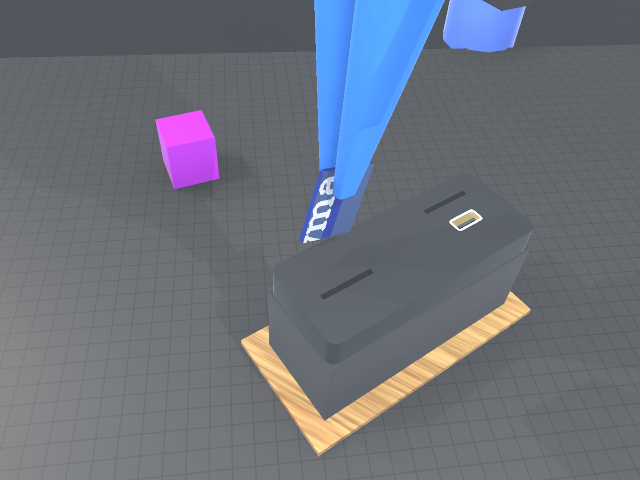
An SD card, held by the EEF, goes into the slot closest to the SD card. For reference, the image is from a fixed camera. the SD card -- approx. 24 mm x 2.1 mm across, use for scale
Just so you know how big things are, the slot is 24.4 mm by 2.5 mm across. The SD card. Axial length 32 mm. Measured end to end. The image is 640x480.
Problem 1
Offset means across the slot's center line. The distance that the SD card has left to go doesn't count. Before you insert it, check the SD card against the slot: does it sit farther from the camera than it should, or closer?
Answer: Farther
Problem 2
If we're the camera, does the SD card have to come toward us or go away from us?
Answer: toward us
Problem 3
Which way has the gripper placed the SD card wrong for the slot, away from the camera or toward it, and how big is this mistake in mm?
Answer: Away from the camera, 12.4 mm.
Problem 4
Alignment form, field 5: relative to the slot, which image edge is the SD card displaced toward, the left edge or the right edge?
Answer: Left edge
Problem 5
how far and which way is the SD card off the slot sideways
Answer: 10.5 mm left
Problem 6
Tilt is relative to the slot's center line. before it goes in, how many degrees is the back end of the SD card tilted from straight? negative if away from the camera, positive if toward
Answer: -12°
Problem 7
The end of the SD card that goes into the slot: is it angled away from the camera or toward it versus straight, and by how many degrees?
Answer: Toward the camera, 12°
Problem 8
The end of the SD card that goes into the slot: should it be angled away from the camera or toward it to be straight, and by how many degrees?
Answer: Away from the camera, 12°
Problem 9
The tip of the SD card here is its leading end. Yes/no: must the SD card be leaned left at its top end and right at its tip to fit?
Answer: yes
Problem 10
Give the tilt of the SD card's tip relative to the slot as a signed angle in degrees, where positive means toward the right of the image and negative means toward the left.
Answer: -11°
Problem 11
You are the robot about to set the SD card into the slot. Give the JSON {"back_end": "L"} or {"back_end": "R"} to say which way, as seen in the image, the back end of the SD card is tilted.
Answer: {"back_end": "R"}
